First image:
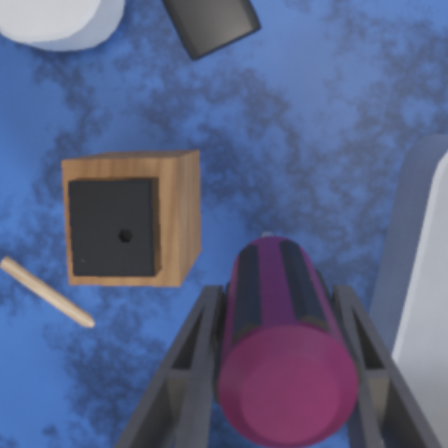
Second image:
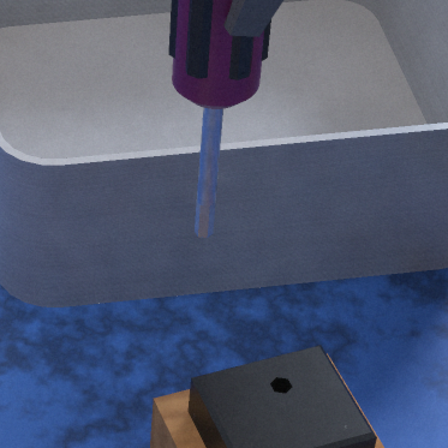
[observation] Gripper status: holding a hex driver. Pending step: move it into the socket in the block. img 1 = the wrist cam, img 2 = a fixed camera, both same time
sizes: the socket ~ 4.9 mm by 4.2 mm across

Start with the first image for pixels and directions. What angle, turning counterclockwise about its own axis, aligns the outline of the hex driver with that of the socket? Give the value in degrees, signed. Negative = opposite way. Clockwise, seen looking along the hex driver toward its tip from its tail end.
0

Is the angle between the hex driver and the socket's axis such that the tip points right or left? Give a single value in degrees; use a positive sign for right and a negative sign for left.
-3

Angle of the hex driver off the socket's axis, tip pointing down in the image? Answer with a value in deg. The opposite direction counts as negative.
-1

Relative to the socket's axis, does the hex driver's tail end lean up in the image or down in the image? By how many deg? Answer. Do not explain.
1 degree down
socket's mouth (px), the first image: (125, 235)
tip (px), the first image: (267, 238)
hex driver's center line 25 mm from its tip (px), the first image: (270, 257)
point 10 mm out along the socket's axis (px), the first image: (117, 242)
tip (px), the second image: (203, 233)
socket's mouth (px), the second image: (281, 385)
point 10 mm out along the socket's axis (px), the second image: (286, 354)
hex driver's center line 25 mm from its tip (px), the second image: (210, 147)
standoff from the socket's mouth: 0.0050 m
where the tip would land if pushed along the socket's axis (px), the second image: (202, 248)
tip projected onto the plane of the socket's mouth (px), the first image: (267, 234)

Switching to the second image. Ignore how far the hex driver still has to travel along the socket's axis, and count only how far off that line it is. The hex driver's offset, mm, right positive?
-21.0 mm

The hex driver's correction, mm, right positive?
21.0 mm
